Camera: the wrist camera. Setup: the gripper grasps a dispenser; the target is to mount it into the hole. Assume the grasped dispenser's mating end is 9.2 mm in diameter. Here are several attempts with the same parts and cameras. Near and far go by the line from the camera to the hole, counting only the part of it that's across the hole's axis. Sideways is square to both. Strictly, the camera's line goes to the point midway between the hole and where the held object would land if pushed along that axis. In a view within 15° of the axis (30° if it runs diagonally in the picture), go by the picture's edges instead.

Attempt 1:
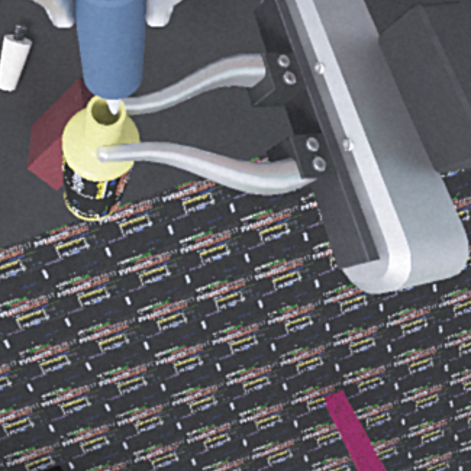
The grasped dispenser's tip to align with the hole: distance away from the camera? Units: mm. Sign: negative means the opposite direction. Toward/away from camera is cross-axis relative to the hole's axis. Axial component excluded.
+2

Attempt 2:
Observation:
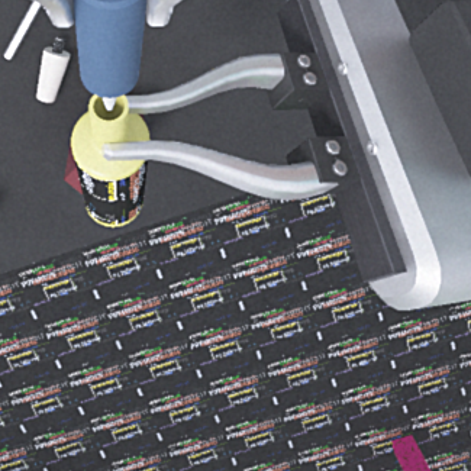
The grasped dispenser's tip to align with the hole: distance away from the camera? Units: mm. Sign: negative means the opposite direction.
+1

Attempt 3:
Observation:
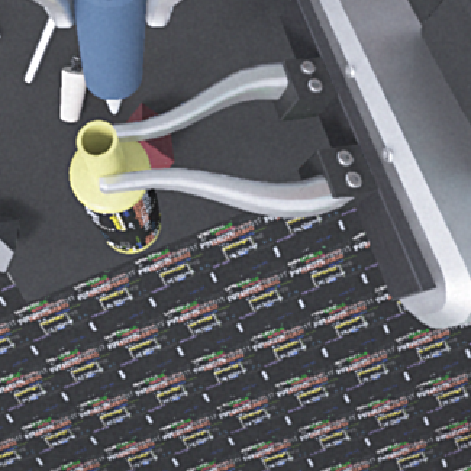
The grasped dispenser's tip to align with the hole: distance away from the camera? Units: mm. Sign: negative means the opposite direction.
-7

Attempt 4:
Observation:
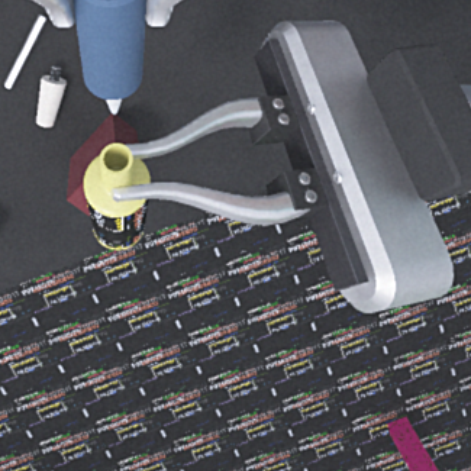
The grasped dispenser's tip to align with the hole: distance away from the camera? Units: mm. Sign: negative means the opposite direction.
0

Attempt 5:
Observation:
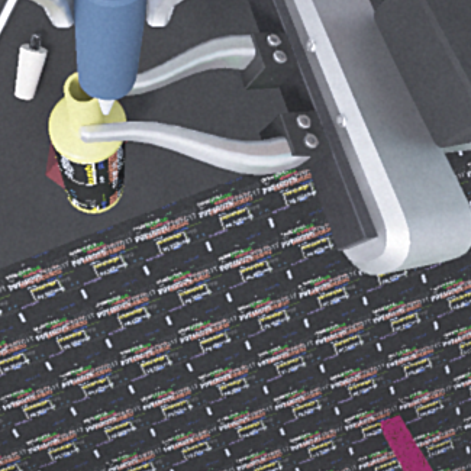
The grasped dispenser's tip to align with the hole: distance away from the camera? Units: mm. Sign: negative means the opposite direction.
+10
